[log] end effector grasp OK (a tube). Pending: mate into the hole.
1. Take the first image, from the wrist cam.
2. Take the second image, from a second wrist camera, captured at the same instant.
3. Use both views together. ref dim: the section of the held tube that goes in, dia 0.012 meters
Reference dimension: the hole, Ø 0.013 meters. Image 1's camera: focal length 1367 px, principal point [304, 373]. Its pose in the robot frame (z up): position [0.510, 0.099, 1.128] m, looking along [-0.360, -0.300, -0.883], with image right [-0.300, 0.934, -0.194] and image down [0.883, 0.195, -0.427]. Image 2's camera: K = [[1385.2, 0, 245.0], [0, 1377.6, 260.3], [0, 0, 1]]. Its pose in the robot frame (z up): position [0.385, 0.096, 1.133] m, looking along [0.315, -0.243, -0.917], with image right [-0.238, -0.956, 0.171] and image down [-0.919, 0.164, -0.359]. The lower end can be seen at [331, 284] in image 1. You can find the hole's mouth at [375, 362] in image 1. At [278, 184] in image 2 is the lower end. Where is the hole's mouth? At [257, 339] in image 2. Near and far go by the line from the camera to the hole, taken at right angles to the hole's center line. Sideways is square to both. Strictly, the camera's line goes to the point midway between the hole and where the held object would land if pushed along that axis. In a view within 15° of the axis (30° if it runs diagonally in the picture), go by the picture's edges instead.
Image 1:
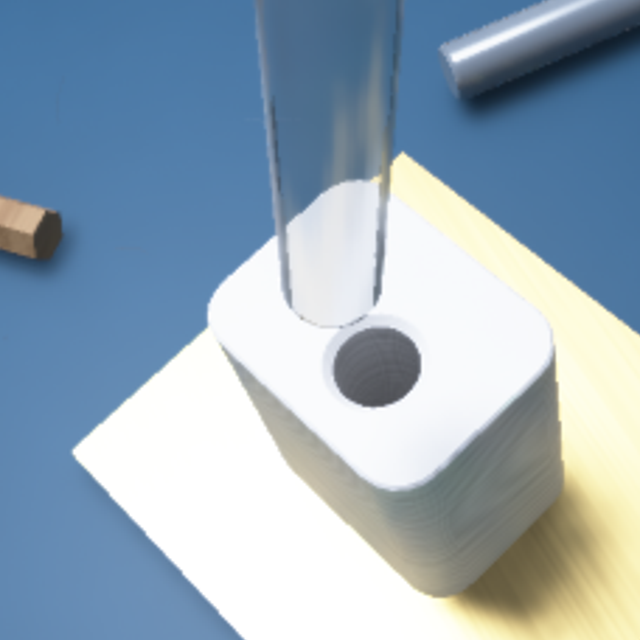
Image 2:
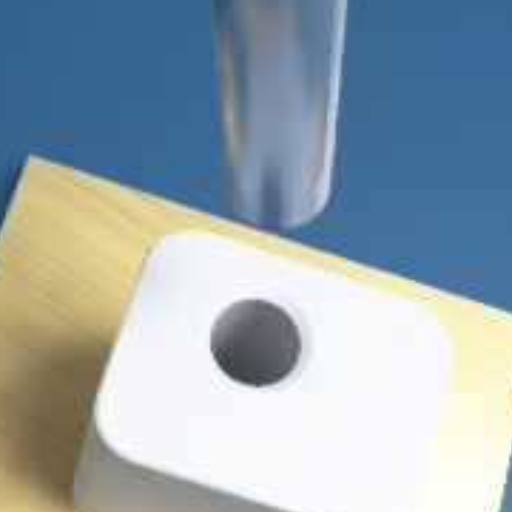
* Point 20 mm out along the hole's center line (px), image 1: [352, 295]
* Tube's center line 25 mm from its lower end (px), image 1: [330, 181]
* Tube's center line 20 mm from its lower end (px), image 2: [278, 105]
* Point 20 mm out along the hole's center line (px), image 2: [286, 290]
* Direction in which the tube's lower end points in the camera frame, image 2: [0.02, 0.35, 0.94]
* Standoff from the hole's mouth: 37.1 mm
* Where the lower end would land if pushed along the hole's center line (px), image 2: [226, 293]
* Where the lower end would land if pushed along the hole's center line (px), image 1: [378, 412]
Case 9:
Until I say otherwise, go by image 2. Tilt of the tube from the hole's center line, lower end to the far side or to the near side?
Far side
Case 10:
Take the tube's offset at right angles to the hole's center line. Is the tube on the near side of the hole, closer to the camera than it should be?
No
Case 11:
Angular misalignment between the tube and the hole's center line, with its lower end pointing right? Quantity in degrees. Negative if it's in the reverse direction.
10
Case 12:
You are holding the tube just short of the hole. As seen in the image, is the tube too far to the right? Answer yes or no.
No
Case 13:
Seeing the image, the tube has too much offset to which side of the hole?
The left
